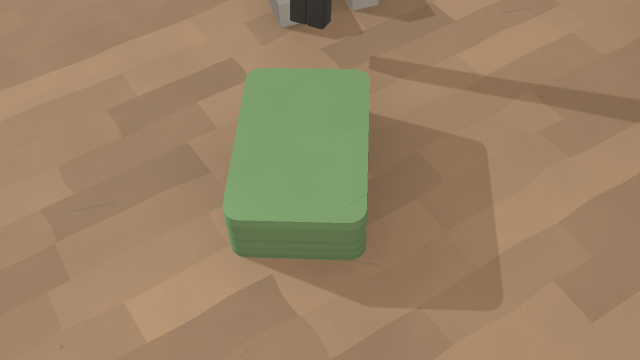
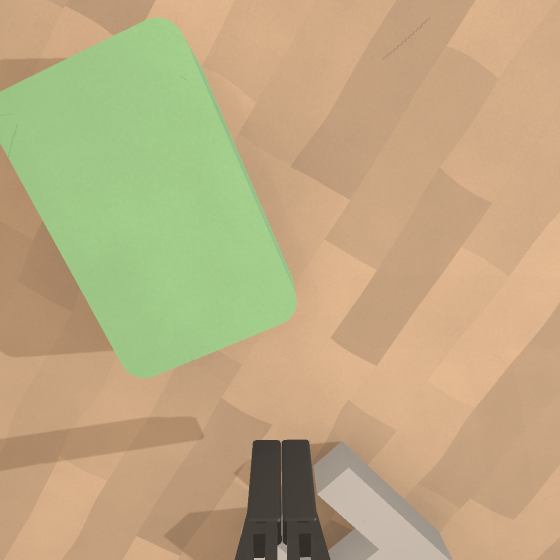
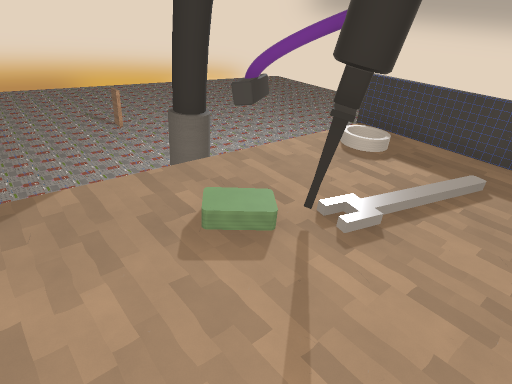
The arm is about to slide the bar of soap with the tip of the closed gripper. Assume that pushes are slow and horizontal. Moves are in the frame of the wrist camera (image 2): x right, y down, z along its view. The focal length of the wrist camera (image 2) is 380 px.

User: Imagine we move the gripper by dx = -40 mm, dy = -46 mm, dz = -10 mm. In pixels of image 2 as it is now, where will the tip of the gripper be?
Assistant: (147, 309)

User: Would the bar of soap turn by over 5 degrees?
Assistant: Yes.
